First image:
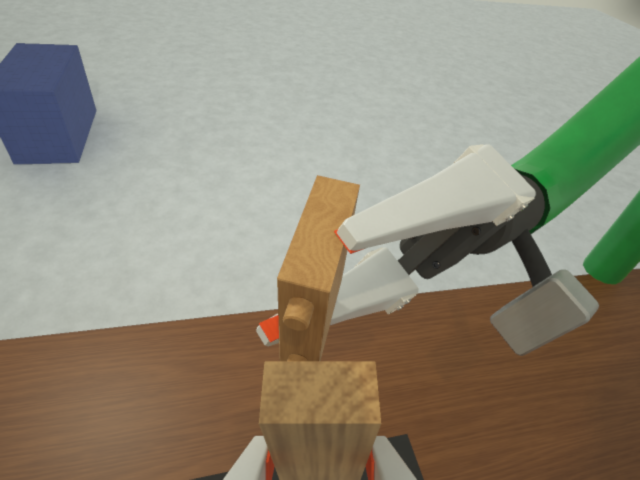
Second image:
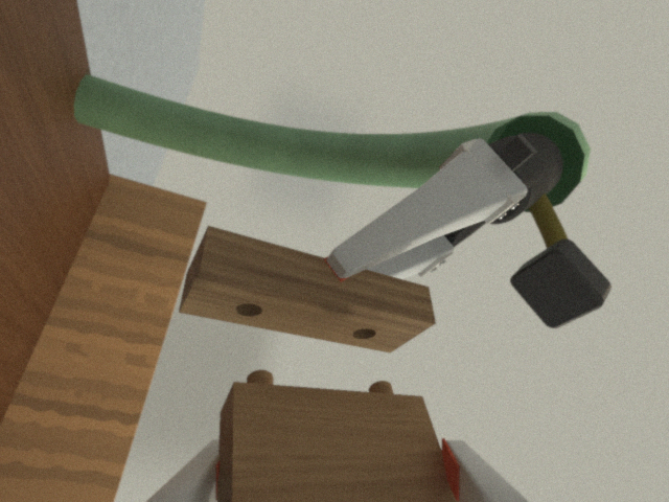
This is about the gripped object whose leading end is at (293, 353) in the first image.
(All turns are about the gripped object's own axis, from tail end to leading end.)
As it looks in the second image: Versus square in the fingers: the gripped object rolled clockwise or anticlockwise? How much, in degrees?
Clockwise, 23°
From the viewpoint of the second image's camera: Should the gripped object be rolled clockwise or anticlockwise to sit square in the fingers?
Anticlockwise
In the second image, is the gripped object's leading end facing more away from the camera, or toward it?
Away
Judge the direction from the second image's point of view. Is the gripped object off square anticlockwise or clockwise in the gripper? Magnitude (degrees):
Clockwise, 23°
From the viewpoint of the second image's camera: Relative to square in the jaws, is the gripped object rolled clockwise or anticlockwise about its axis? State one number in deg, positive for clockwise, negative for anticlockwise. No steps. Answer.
23
